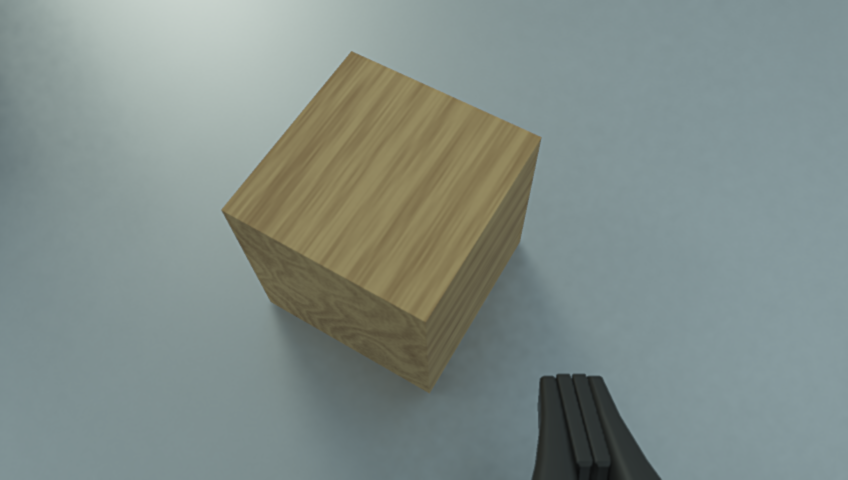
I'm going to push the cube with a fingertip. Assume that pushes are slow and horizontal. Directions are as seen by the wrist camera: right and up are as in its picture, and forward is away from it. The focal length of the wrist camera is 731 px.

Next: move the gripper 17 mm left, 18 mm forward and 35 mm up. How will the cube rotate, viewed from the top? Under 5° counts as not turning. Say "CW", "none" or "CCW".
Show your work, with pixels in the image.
The push goes from (569, 388) to (459, 183).
In the image, it goes mostly up.
The center of mass is at (391, 228). Projected to the push's height, it's at (388, 200).
The push's line passes right of the center of mass.
Pushing up, right of the center of mass, turns it counterclockwise.
Answer: CCW

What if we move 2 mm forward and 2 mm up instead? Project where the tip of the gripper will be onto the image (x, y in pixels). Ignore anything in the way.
(567, 374)

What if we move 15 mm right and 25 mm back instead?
(726, 429)

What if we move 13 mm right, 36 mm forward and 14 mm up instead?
(596, 288)

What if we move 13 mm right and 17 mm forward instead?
(619, 370)

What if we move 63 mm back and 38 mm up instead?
(733, 54)
